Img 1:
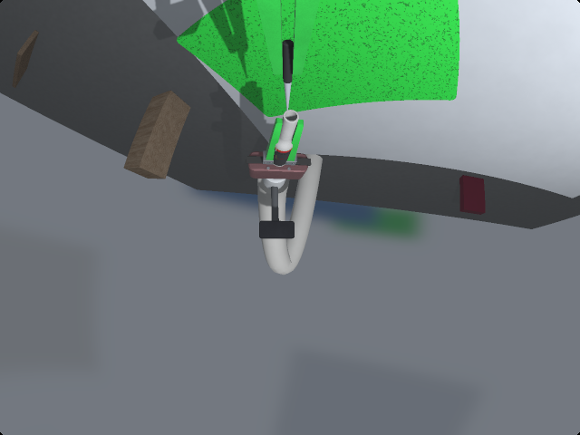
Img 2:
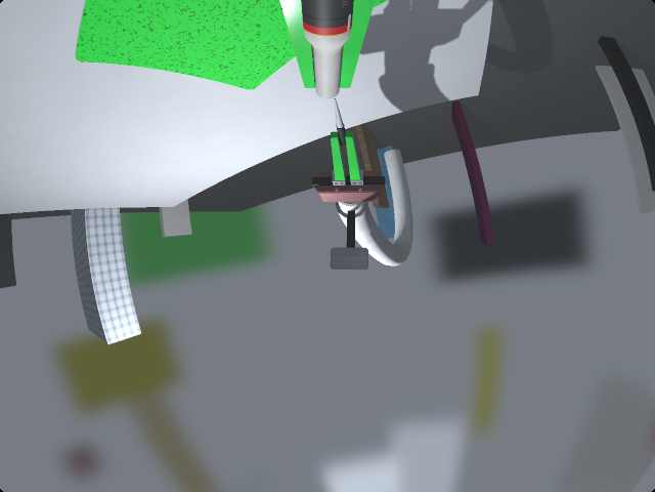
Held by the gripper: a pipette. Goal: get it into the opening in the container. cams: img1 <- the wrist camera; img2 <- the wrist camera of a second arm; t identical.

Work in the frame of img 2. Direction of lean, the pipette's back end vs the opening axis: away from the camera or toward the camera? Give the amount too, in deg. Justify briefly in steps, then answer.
Tip at (334, 99)
50 mm back along its center line: (340, 126)
If it were straight, that would be at (333, 127)
The difference has a component of 0.4 px away from the camera
At about 0.92 px/mm, that's 0.4 / 0.92 = 0.4 mm
Its back end leans asin(0.4 / 50) = 0° that way
Answer: 0°

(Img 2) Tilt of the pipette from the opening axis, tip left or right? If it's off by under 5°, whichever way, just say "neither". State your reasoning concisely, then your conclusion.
Tip at (334, 99)
50 mm back along its center line: (340, 126)
If it were straight, that would be at (333, 127)
The difference has a component of 6.9 px right
At about 1.06 px/mm, that's 6.9 / 1.06 = 6.5 mm
Its back end leans asin(6.5 / 50) = 7° that way, so its tip points left
Answer: Left

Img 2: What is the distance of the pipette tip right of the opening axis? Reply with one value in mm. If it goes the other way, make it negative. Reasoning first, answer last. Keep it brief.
Tip at (334, 99), opening at (327, 89)
Gap along the axis ≈ 11.9 mm
Pushed straight in, it lands at (335, 90)
Its miss has a component of 7.9 px right
Scale that way ≈ 1.39 px/mm
Offset = 7.9 / 1.39 = 5.7 mm
Answer: 5.7
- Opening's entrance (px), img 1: (291, 116)
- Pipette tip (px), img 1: (287, 110)
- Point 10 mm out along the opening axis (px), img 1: (292, 111)
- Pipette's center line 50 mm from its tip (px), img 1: (287, 78)
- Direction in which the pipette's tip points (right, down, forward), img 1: [-0.01, 0.11, 0.99]
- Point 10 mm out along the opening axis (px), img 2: (327, 97)
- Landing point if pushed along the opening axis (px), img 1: (285, 116)

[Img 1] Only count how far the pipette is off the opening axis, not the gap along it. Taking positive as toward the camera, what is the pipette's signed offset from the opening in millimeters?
+1.8 mm
